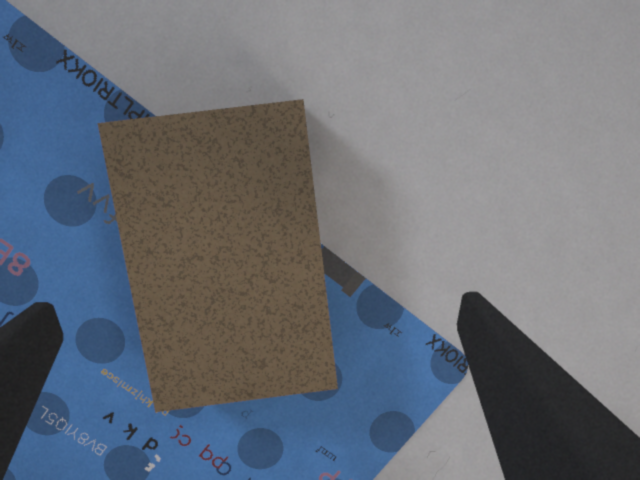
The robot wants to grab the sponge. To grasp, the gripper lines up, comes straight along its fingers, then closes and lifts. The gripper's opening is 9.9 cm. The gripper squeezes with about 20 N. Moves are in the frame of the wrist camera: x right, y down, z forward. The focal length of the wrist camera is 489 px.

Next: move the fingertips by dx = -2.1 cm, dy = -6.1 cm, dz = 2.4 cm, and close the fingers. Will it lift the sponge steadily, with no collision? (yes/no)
no

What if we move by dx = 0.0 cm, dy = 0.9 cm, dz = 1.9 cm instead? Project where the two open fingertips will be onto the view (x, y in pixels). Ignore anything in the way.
[94, 341] and [440, 332]

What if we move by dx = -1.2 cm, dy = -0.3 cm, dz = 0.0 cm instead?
[9, 307] and [411, 298]

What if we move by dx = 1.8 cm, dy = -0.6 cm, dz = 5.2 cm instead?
[189, 279] and [468, 273]

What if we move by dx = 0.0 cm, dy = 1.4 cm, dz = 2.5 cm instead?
[104, 353] and [435, 344]
